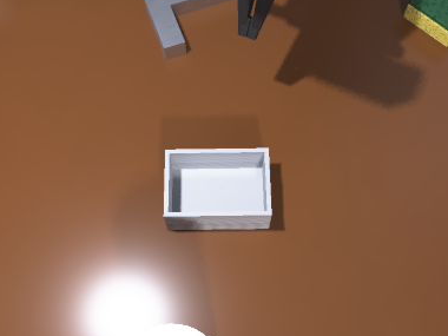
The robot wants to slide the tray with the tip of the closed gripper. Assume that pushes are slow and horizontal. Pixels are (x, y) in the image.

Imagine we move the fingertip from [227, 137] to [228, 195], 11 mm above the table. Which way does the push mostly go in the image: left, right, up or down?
down

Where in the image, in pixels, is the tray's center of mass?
[217, 191]

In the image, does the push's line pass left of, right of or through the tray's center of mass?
Right of it

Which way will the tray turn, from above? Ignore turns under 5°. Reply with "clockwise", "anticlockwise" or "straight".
clockwise
